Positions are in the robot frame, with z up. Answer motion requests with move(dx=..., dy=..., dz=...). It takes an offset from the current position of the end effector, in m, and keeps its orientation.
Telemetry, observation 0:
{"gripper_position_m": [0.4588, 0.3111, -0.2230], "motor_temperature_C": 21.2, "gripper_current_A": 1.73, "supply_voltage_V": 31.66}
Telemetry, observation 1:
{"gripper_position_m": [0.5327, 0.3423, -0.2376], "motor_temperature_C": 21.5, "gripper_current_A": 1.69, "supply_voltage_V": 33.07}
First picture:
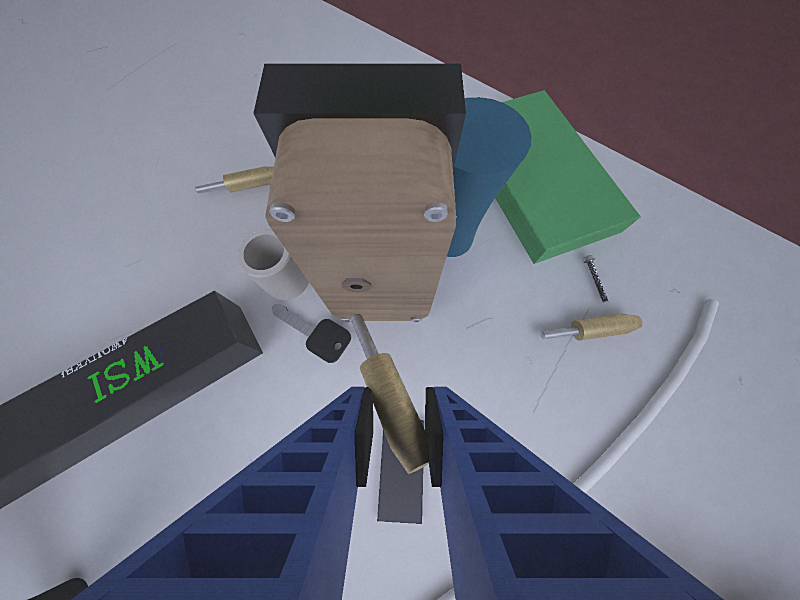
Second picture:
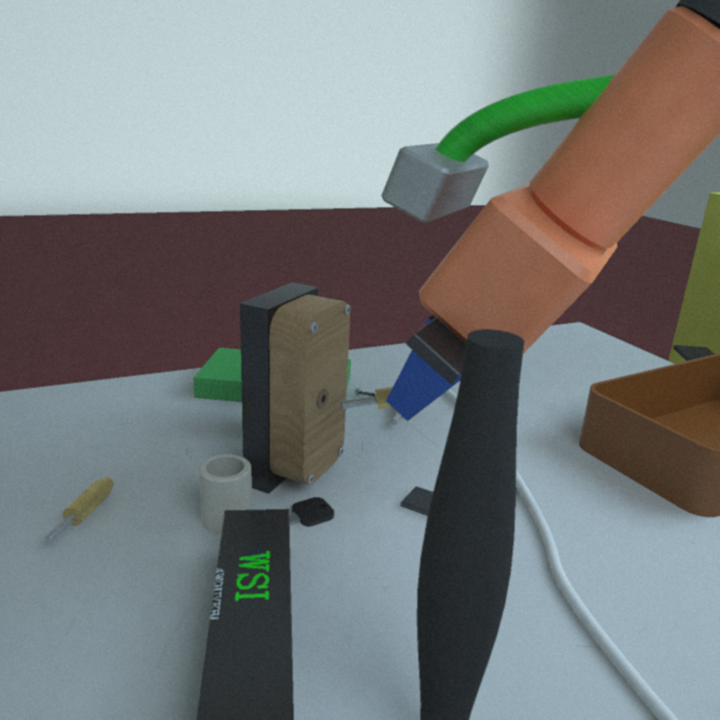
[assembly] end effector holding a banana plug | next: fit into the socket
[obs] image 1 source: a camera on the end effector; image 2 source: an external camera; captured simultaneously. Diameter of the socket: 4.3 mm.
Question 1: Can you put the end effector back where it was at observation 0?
move(dx=-0.0739, dy=-0.0312, dz=0.0146)
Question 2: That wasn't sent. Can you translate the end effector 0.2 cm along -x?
move(dx=-0.0020, dy=0.0000, dz=0.0000)
